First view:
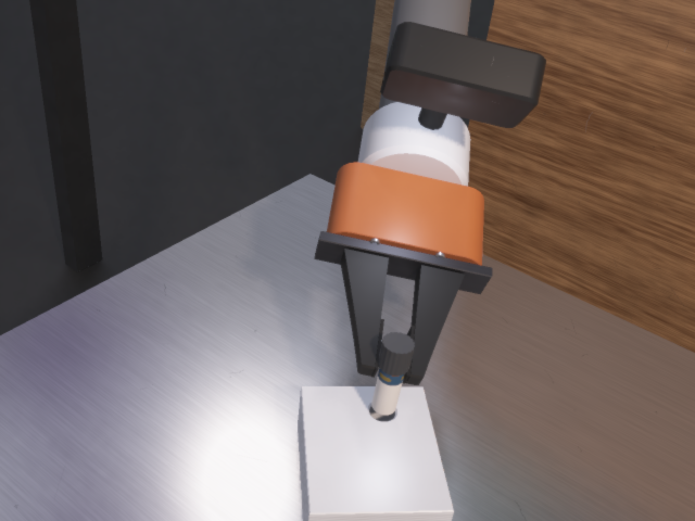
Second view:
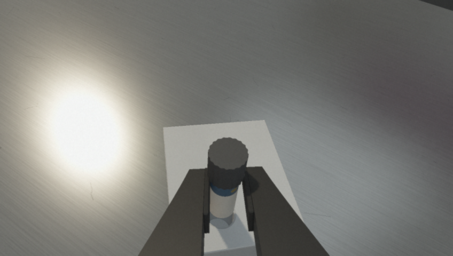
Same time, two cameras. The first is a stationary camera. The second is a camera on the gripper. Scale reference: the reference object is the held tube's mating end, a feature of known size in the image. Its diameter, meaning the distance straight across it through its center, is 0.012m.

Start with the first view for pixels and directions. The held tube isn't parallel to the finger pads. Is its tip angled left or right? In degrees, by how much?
Right, 4.4°

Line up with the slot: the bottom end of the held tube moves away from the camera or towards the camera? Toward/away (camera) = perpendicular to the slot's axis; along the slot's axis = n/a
Away

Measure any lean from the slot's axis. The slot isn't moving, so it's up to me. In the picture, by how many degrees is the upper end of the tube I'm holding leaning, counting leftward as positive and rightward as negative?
-2.0°

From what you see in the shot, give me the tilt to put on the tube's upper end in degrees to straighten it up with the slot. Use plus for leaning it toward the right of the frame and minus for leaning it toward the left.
-2.0°
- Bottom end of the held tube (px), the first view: (383, 407)
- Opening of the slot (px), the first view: (382, 410)
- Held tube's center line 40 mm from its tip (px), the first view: (398, 345)
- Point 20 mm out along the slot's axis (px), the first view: (388, 381)
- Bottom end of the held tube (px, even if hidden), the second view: (221, 207)
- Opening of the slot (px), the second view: (220, 214)
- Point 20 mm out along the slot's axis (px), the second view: (225, 192)
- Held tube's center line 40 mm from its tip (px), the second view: (228, 155)
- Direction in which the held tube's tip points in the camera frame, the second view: [-0.07, 0.67, 0.74]
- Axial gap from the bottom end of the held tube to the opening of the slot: 4.0 mm
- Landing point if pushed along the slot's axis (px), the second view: (220, 211)
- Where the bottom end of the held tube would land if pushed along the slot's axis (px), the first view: (382, 412)
